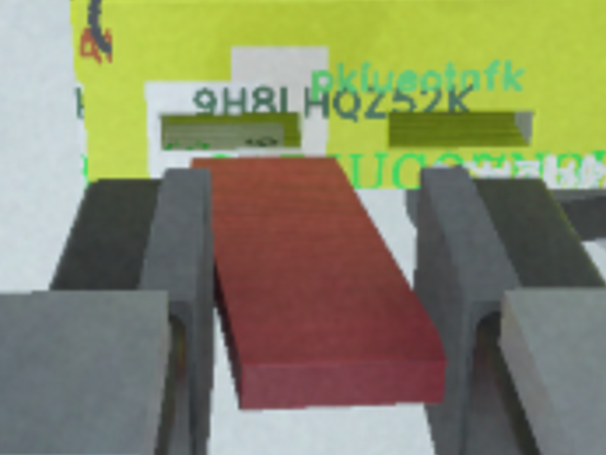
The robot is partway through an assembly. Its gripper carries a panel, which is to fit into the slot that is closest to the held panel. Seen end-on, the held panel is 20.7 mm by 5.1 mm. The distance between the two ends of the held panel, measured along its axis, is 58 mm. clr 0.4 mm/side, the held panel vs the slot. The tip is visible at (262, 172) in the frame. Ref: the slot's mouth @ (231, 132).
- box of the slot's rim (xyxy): [159, 113, 302, 151]
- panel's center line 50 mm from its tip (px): (331, 347)
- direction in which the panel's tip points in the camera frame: [-0.11, -0.39, 0.91]
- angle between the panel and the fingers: 8°
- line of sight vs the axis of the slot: 19°
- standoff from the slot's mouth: 11.6 mm
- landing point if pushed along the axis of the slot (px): (262, 144)
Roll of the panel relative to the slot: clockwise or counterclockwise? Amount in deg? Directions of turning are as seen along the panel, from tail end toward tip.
clockwise, 3°
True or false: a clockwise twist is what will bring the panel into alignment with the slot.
False
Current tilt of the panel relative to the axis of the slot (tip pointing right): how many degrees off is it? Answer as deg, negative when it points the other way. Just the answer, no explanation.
-8
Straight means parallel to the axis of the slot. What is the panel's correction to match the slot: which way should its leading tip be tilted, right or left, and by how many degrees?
Right, 8 degrees
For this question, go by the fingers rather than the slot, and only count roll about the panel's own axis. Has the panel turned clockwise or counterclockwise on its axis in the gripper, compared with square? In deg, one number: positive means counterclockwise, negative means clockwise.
-3
